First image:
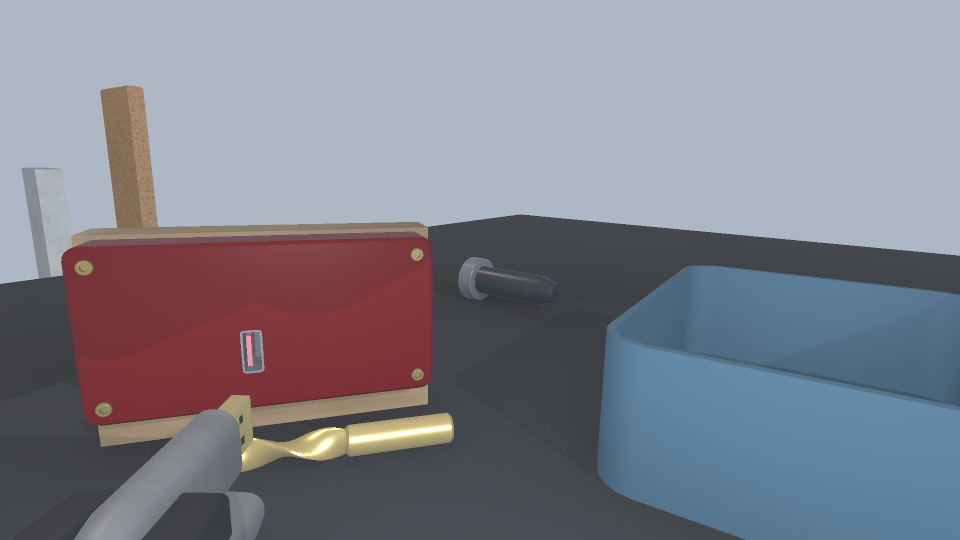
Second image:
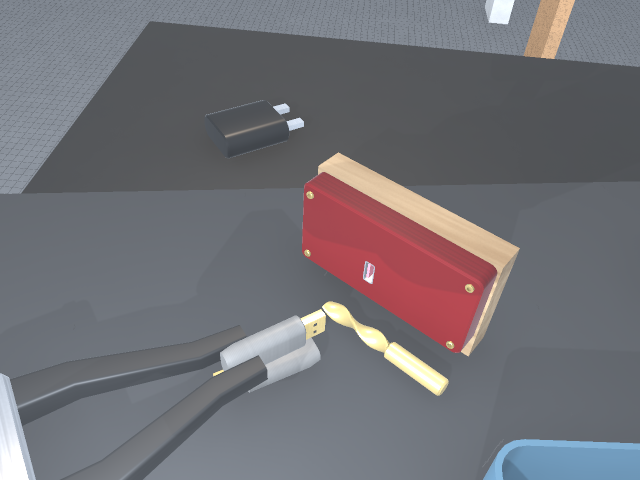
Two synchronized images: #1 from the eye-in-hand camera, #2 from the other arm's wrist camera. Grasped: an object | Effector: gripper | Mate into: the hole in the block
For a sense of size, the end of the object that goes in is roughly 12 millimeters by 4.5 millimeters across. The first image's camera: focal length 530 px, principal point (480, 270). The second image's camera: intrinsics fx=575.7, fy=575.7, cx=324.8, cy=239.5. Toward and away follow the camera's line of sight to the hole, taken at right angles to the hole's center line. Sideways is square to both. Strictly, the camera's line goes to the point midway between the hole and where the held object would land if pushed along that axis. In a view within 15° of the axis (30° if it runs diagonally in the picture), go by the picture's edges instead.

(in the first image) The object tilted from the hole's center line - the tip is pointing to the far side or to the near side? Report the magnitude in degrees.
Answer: near side, 5°
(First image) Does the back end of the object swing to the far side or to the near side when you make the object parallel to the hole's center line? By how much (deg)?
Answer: near side, 5°
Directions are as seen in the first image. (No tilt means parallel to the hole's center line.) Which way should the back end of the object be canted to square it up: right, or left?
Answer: It should be canted right.
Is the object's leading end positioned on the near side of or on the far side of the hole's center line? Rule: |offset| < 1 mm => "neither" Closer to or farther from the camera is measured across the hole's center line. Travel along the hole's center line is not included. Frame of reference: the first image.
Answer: far side
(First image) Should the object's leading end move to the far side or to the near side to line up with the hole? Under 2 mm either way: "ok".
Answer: near side
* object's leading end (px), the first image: (242, 417)
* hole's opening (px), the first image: (252, 351)
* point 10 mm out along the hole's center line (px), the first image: (249, 363)
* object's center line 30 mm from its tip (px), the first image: (172, 496)
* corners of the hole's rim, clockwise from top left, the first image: (242, 332), (259, 331), (262, 370), (245, 371)
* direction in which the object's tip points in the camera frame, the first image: [0.00, -0.22, 0.98]
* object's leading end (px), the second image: (323, 320)
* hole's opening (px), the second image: (368, 272)
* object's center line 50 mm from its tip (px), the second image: (224, 365)
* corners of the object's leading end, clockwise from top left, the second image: (321, 308), (326, 315), (325, 331), (320, 324)
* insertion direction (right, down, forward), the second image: [0.64, -0.51, 0.57]
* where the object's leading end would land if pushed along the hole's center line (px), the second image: (368, 278)
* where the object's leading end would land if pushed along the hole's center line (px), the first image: (254, 363)
